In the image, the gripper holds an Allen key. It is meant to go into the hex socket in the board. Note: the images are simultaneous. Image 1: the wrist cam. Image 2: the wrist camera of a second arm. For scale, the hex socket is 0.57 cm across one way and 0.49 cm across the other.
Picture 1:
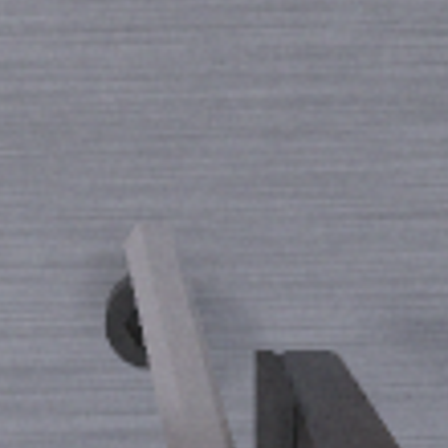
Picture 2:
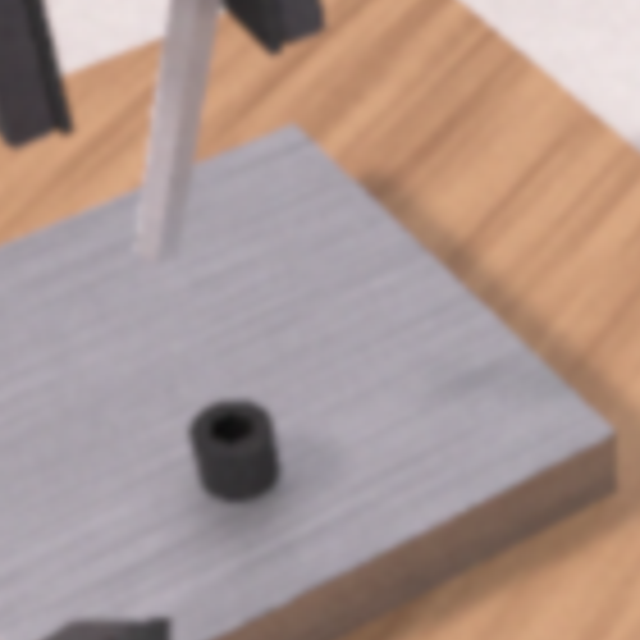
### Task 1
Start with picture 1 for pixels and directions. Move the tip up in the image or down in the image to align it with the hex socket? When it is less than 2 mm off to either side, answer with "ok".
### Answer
down
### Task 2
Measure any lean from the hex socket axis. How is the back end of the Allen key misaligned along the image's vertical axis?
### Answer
Tilted down
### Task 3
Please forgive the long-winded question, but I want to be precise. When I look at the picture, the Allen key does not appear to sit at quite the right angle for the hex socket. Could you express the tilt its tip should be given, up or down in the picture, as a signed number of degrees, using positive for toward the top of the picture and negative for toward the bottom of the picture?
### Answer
-20°
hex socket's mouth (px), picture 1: (150, 324)
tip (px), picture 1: (152, 241)
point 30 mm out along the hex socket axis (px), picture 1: (155, 378)
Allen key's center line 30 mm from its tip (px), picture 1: (192, 411)
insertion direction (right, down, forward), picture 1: [0.00, -0.20, 0.98]
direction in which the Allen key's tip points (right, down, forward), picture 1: [-0.09, -0.53, 0.85]
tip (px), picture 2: (157, 245)
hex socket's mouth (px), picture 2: (231, 428)
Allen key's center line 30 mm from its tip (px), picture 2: (184, 67)
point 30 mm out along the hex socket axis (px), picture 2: (191, 220)
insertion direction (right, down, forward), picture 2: [-0.02, 0.63, 0.77]
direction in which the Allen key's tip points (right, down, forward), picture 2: [-0.30, 0.41, 0.86]
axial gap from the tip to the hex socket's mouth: 19.3 mm
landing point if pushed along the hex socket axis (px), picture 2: (184, 375)
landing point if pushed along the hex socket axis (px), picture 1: (149, 219)
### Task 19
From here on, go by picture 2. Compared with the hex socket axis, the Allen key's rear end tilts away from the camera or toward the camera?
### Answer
toward
